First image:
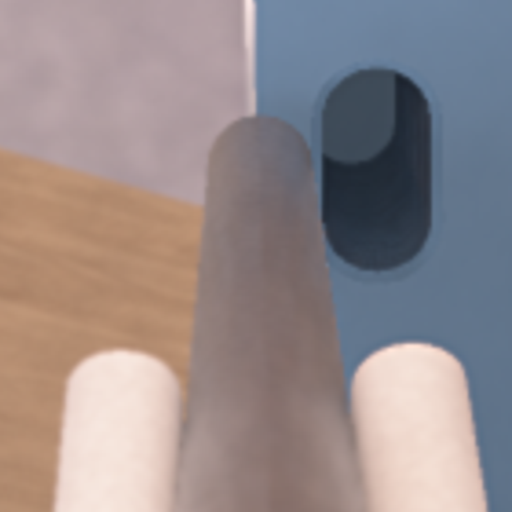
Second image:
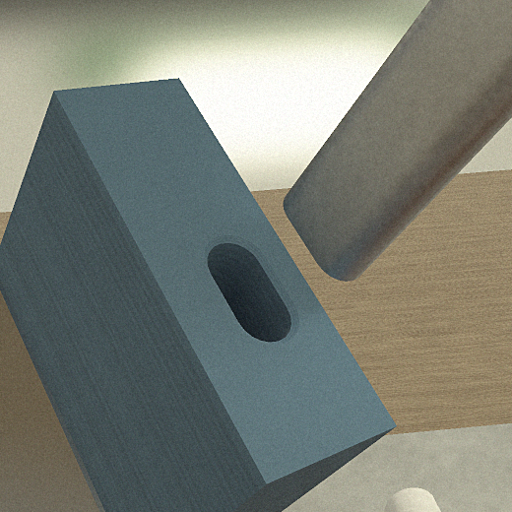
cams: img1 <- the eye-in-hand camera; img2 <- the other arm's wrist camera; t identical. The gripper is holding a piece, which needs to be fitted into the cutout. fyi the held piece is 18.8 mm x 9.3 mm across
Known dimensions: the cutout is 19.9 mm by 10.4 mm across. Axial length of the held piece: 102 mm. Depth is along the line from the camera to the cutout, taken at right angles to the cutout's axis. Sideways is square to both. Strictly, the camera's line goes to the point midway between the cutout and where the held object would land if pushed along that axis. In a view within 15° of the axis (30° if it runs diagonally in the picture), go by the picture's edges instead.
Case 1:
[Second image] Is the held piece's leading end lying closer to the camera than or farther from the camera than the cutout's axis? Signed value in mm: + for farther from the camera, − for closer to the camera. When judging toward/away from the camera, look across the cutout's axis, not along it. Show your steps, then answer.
The second image: leading end at (322, 234), cutout at (251, 287)
The first image: leading end at (261, 217), cutout at (377, 173)
Let g be the gap along the axis, d the offset away from the second image's camera, and s the offset to the right in the second image
s ≈ 3.5 mm
In the second image it looks 14.3 mm out along the axis: 0.68 g + 0.73 d - 0.01 s = 14.3
In the first image it looks -11.1 mm across the axis (right is positive): -0.98 d - 0.2 s = -11.1
Solving: g = 9.7 mm, d = 10.6 mm
Answer: 10.6
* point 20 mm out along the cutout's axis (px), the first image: (393, 226)
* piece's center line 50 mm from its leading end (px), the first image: (267, 408)
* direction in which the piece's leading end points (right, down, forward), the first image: [-0.04, -0.05, 1.00]
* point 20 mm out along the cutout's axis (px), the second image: (308, 216)
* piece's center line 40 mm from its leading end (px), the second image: (472, 55)
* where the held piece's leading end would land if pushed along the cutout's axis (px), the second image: (295, 266)
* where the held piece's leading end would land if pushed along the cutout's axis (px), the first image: (260, 192)
